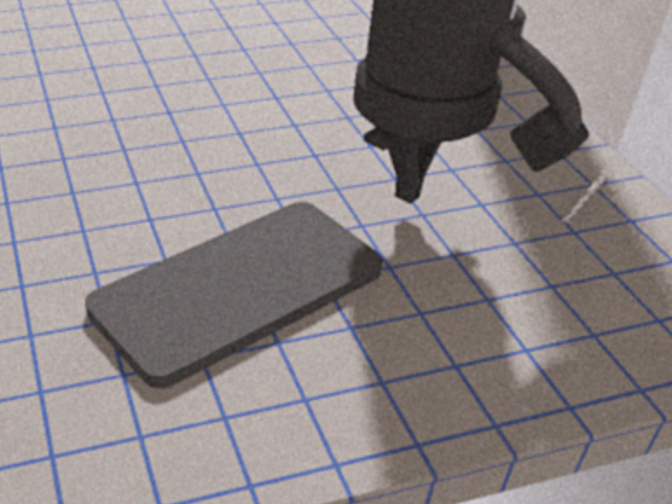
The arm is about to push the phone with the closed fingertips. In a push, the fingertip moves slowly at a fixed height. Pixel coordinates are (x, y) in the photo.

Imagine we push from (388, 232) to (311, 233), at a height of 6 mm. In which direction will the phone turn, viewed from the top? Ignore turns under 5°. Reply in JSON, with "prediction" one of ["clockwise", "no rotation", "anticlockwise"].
{"prediction": "anticlockwise"}
